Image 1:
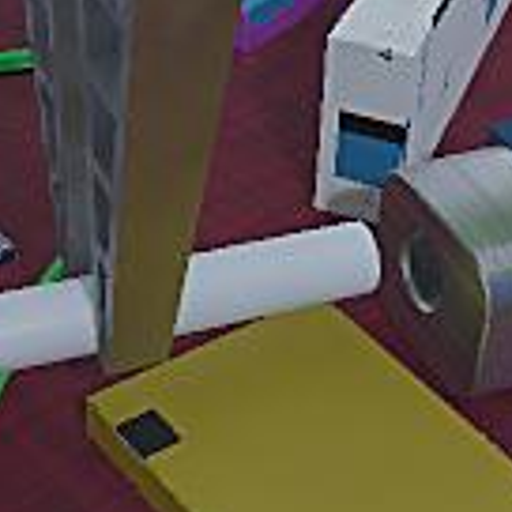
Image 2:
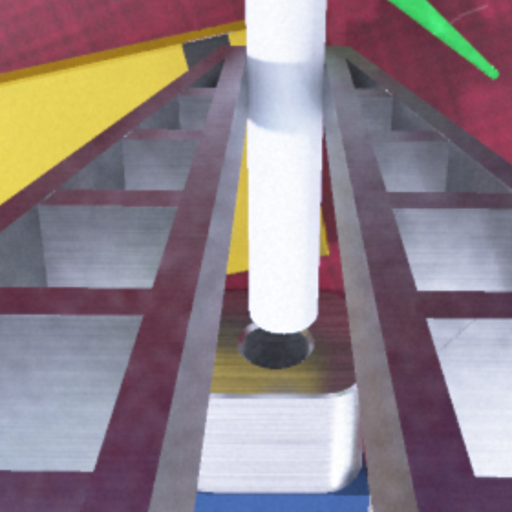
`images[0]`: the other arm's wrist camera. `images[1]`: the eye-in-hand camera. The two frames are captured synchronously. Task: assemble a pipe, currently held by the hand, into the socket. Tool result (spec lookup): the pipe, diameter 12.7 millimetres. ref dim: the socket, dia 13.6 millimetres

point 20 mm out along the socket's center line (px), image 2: [275, 255]
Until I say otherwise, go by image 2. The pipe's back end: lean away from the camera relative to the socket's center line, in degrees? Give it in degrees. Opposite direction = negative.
-2.1
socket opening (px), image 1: [421, 271]
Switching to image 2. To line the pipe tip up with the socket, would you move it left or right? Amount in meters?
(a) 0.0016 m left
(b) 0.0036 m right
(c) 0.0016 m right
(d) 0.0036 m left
a
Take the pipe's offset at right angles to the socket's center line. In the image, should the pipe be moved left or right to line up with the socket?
Left
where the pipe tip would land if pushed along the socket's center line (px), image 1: [420, 241]
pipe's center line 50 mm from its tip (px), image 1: [90, 314]
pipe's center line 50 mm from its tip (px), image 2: [285, 57]
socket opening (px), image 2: [275, 342]
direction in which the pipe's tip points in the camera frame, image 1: [0.95, -0.17, 0.28]
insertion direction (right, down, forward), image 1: [0.94, -0.20, 0.26]
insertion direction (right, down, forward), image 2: [0.00, 0.95, 0.32]
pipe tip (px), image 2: [283, 310]
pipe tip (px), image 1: [362, 256]
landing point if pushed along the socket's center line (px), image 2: [283, 361]
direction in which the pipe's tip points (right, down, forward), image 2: [0.00, 0.93, 0.36]
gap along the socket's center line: 0.0117 m
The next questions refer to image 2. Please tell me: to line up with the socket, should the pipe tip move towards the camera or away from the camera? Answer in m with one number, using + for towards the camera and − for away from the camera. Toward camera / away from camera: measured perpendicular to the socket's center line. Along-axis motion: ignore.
-0.0056
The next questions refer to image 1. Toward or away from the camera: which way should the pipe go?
Away from the camera
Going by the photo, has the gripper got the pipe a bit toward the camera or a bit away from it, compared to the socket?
A bit toward the camera, 2.7 mm.
